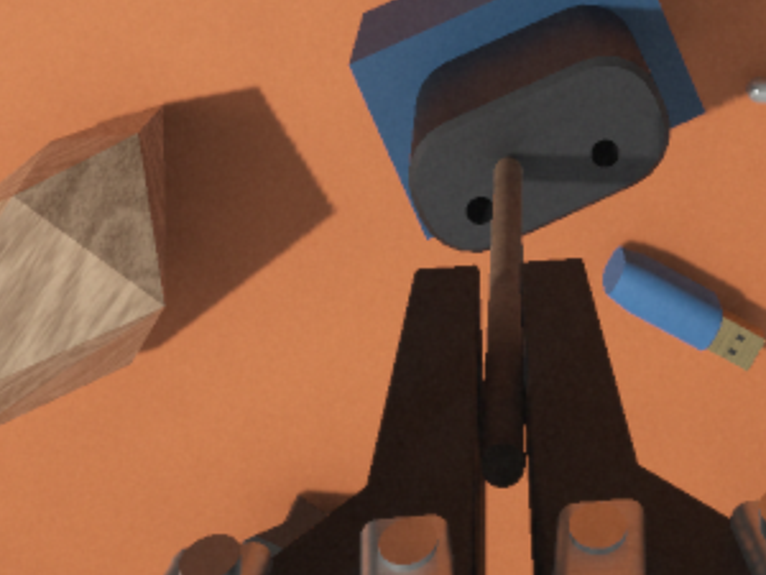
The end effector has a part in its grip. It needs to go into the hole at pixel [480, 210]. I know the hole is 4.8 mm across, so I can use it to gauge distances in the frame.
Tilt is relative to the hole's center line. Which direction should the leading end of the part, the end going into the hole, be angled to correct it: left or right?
left

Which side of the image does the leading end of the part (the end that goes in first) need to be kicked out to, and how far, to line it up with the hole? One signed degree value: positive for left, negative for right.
3°

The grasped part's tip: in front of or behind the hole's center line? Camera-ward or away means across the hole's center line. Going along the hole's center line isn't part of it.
In front

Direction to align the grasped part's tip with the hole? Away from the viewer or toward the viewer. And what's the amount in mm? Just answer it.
7.0 mm away

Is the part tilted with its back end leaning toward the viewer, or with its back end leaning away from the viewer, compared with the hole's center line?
Toward

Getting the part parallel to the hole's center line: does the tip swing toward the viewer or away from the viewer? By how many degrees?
3 deg toward

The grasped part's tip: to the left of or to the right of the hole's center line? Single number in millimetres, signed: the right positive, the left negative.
5.0

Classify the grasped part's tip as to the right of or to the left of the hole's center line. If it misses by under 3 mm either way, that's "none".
Right
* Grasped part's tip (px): (508, 171)
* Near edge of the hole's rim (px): (479, 196)
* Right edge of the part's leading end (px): (521, 169)
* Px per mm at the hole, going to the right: 6.0
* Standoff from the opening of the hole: 1.6 mm
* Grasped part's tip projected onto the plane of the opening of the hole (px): (507, 166)
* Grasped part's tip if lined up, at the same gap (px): (480, 215)
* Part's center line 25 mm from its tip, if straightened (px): (515, 251)
